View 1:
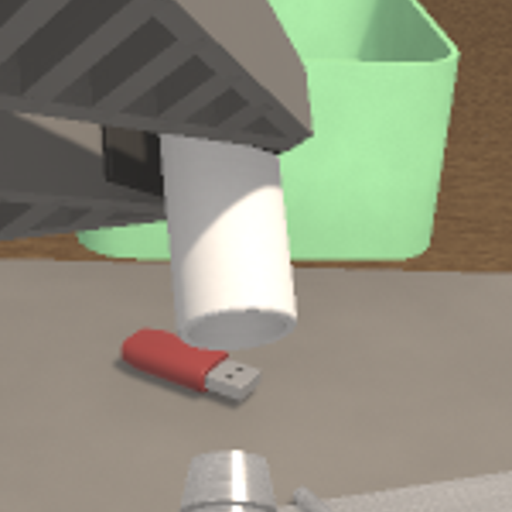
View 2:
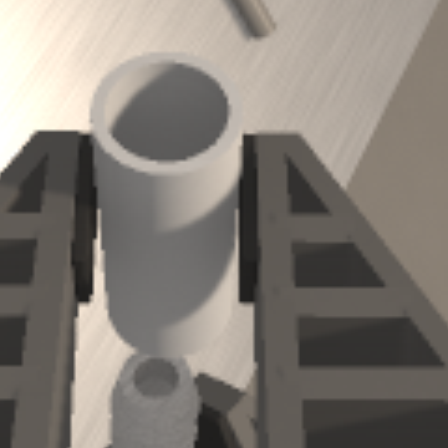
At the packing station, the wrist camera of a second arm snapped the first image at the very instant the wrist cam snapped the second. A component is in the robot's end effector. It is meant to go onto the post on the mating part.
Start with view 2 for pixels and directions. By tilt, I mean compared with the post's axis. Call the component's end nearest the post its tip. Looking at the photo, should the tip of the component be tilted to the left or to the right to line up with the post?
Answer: To the left.
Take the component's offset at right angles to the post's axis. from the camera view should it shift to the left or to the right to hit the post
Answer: to the left
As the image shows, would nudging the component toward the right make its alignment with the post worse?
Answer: Yes
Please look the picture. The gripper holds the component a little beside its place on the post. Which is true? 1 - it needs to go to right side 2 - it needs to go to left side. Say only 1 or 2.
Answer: 2
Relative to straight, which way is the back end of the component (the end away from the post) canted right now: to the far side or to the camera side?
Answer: Camera side
